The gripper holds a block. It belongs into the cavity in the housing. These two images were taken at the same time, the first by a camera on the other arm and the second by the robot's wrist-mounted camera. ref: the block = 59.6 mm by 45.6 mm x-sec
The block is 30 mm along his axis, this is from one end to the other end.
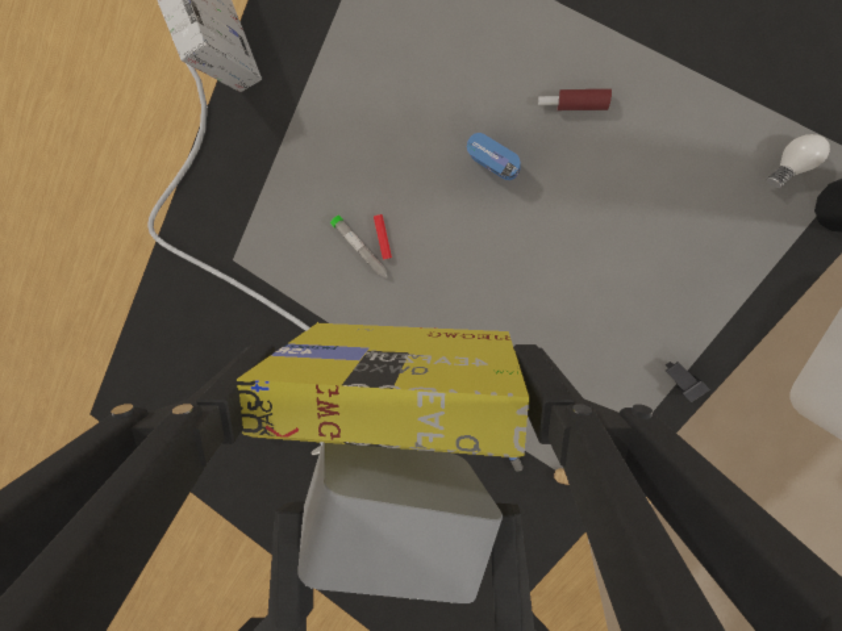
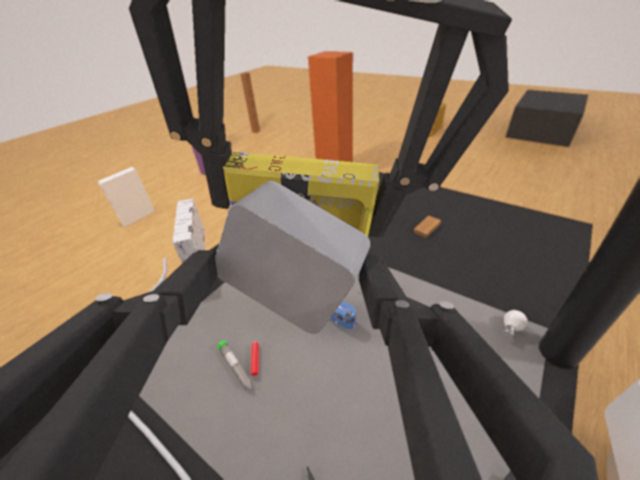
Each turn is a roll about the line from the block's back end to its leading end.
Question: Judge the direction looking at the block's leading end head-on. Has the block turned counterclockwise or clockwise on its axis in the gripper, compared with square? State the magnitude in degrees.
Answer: Counterclockwise, 21.6°
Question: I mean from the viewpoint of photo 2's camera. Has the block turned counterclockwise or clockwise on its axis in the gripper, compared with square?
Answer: Clockwise
